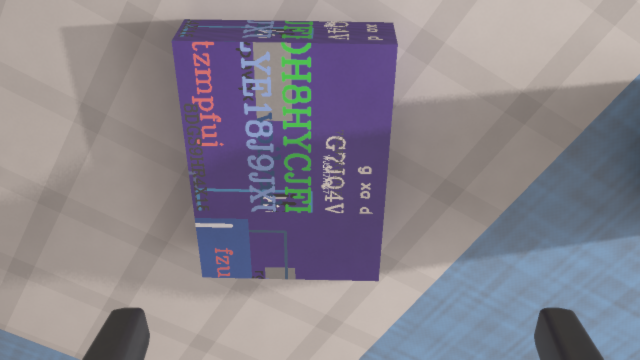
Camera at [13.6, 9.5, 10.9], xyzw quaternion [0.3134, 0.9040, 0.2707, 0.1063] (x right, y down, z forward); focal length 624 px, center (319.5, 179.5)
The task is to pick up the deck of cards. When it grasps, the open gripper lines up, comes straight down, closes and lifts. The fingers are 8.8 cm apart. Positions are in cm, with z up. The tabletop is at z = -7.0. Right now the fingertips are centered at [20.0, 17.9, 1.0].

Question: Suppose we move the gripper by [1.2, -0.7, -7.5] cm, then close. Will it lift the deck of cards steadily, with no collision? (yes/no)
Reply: yes
